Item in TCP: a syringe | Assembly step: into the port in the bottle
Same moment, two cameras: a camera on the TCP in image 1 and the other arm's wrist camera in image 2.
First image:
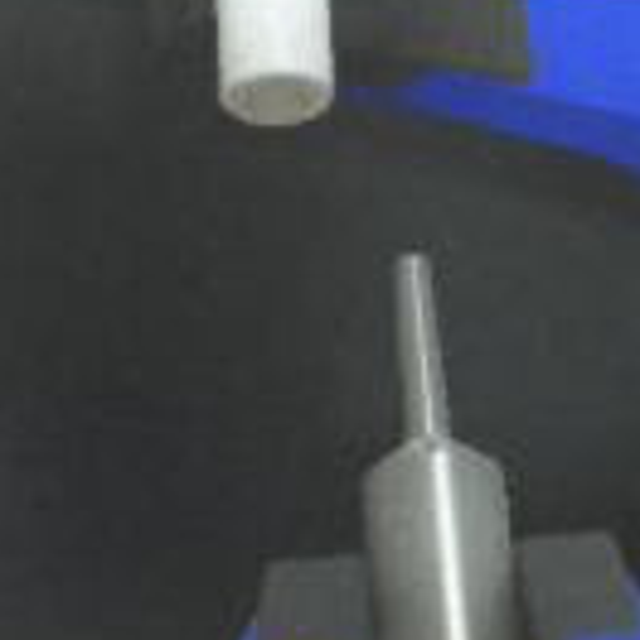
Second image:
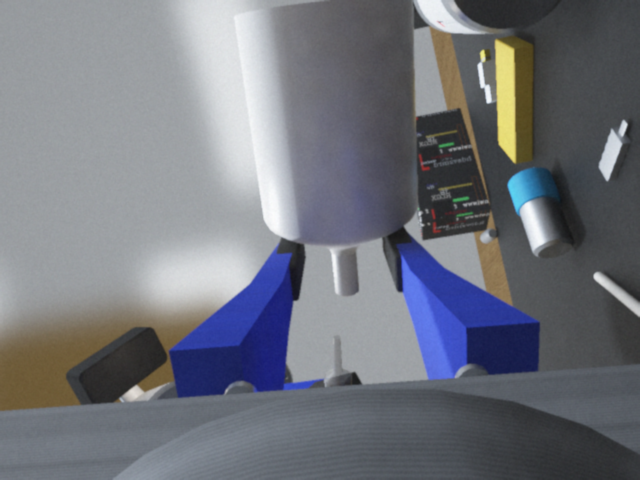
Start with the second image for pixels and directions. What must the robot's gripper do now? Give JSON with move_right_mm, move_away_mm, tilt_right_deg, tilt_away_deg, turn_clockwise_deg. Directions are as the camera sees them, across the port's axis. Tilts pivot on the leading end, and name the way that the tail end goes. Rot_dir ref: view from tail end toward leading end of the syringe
{"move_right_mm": 6.1, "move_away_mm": 8.7, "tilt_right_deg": 3, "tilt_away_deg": -1, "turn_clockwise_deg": 0}
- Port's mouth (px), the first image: (277, 100)
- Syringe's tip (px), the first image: (411, 262)
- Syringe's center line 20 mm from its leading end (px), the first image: (432, 478)
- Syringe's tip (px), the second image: (336, 337)
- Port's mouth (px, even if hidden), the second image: (347, 291)
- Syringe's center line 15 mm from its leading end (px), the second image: (337, 367)
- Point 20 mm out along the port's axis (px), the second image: (351, 332)
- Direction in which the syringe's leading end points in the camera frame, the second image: [-0.04, -0.93, -0.38]
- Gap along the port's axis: 1.61 cm
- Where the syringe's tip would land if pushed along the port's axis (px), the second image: (333, 302)
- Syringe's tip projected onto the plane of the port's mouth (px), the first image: (399, 92)
